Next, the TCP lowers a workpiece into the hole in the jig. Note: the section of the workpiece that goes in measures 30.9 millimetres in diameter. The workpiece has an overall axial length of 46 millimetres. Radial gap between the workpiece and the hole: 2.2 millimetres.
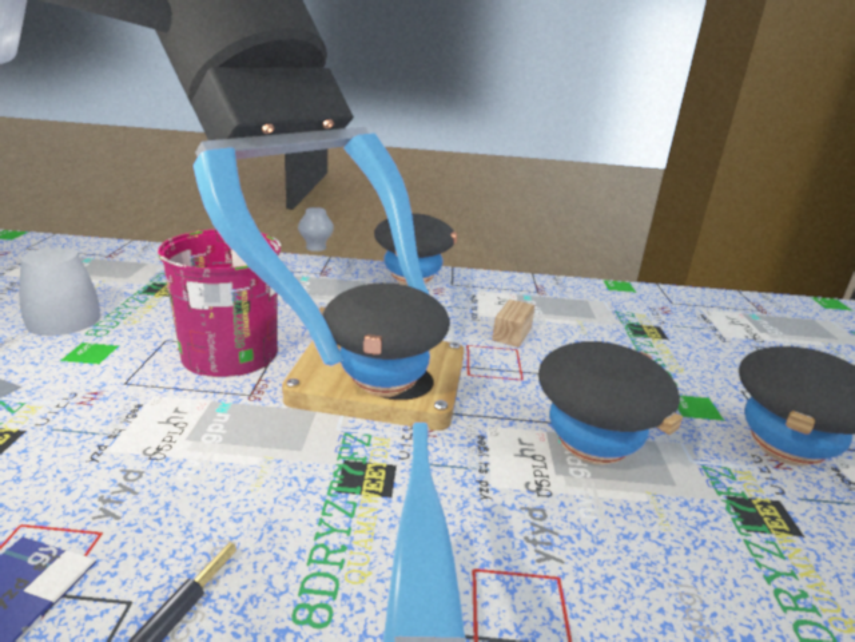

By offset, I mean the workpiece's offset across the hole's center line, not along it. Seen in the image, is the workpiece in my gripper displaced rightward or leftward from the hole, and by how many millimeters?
Leftward, 7 mm
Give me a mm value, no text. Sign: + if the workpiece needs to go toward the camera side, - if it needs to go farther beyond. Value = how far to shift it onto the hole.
-6
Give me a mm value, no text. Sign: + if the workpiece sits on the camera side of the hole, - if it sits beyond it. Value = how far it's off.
6
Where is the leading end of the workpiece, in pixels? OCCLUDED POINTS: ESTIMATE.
[383, 384]
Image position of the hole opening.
[398, 380]
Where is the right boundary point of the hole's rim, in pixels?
[434, 381]
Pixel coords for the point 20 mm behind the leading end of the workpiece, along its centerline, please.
[385, 347]
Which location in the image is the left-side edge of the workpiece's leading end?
[361, 383]
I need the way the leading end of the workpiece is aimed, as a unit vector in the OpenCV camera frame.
[-0.06, 0.90, 0.43]
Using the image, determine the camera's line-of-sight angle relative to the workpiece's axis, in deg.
57°
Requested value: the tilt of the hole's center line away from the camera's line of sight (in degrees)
57°
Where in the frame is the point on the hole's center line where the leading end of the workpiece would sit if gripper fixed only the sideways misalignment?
[398, 378]
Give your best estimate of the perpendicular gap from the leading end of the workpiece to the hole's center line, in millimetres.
9 mm
